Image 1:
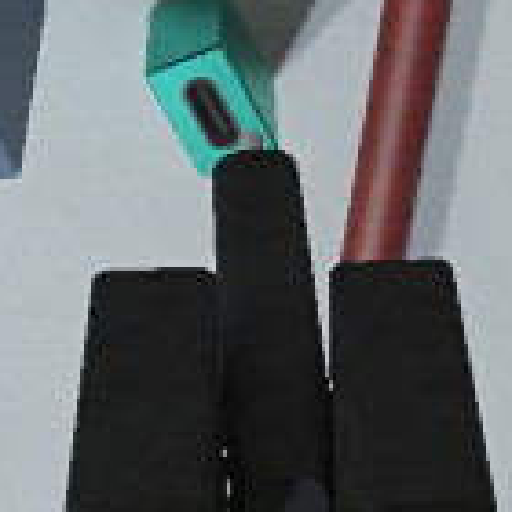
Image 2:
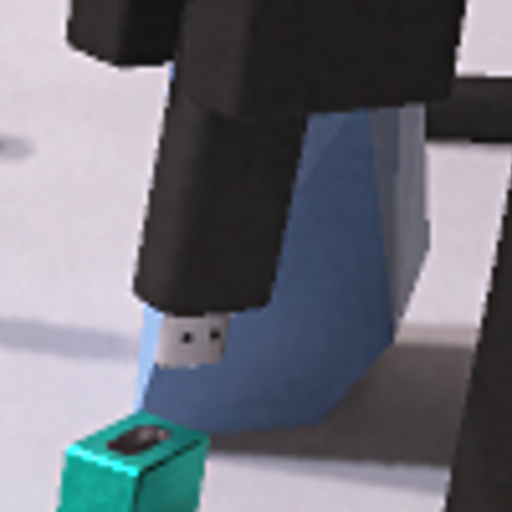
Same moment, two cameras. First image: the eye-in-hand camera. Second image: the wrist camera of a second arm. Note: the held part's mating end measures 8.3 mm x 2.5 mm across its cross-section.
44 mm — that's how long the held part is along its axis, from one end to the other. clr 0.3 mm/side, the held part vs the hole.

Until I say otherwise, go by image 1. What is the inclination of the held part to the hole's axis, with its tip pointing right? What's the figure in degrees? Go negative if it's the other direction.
-2
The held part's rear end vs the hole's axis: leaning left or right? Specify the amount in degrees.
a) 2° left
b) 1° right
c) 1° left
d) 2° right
d
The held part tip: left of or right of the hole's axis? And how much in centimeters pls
0.4 cm right
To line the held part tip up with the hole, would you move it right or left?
left
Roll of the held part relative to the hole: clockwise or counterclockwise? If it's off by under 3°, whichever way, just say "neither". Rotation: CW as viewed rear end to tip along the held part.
clockwise
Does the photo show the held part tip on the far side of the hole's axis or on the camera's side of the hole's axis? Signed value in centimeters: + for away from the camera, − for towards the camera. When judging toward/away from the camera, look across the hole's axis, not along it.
-0.2
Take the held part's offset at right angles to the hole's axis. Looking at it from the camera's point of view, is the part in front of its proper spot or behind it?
front
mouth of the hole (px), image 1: [212, 114]
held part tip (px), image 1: [251, 162]
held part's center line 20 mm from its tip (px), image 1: [265, 303]
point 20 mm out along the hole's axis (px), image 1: [211, 241]
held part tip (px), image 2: [188, 361]
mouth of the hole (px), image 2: [138, 440]
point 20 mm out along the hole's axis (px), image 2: [165, 262]
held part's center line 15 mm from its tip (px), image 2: [214, 226]
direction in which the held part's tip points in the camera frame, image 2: [-0.10, 0.90, 0.43]
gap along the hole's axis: 1.0 cm
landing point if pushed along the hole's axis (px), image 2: [173, 453]
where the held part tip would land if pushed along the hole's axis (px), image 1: [249, 100]
